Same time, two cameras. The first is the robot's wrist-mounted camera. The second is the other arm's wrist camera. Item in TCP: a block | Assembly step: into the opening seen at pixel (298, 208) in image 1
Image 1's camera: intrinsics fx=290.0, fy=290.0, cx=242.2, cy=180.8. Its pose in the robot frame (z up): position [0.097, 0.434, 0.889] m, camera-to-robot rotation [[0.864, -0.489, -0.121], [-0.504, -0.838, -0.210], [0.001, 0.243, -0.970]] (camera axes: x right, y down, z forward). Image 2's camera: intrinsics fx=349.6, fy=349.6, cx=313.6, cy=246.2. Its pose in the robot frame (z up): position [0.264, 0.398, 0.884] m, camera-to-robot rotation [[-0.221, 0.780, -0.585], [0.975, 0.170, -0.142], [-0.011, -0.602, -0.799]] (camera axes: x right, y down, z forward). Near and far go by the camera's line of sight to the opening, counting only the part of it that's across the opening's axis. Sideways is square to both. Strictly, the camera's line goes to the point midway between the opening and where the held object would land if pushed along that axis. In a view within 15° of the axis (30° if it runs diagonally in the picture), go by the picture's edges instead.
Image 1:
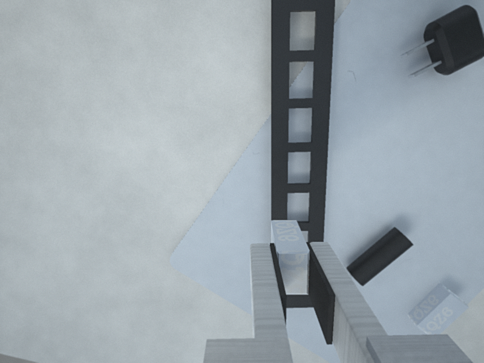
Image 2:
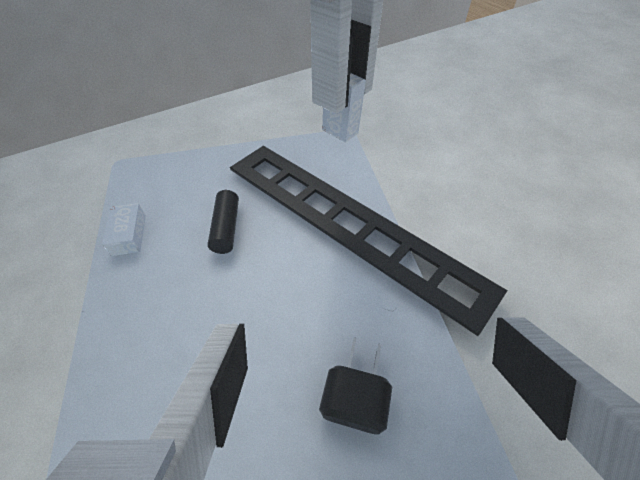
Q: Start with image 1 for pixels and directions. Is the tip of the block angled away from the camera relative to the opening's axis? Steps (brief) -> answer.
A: Tip at [283, 237]
30 mm back along its center line: [291, 268]
If it were straight, that would be at [293, 270]
The difference has a component of 2.2 px towards the camera
At about 2.3 px/mm, that's 2.2 / 2.3 = 1.0 mm
Its rear end leans asin(1.0 / 30) = 2° that way, so its tip points away from the camera
So: yes
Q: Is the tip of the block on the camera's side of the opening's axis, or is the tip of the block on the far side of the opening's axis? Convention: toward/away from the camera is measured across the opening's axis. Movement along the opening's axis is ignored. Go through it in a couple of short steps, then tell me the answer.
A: Image 1: tip at [283, 237], opening at [298, 208]
Image 2: tip at [339, 133], opening at [319, 201]
Let g be the gap along the axis, d the offset away from image 1's camera, and s the offset to the right in image 1
s ≈ -14.4 mm
In image 1 it looks 8.8 mm out along the axis: 0.38 g + 0.92 d + 0.09 s = 8.8
In image 2 it looks 40.9 mm out along the axis: 0.7 g + 0.22 d - 0.68 s = 40.9
Solving: g = 47.1 mm, d = -8.5 mm
So: camera's side
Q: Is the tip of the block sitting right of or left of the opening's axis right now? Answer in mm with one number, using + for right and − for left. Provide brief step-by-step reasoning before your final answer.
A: Tip at [283, 237], opening at [298, 208]
Gap along the axis ≈ 47.1 mm
Pushed straight in, it lands at [273, 206]
Its miss has a component of 22.2 px left
Scale that way ≈ 1.55 px/mm
Offset = 22.2 / 1.55 = 14.3 mm
So: -14.3
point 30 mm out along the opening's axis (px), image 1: [308, 226]
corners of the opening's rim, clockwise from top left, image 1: [287, 193], [310, 192], [309, 222], [287, 223]
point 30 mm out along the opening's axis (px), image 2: [319, 167]
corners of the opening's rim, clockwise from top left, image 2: [301, 200], [315, 188], [337, 202], [324, 214]
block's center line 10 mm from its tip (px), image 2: [341, 118]
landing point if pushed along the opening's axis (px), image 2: [336, 190]
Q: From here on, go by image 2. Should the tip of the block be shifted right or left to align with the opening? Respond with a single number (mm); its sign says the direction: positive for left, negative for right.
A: 11.8
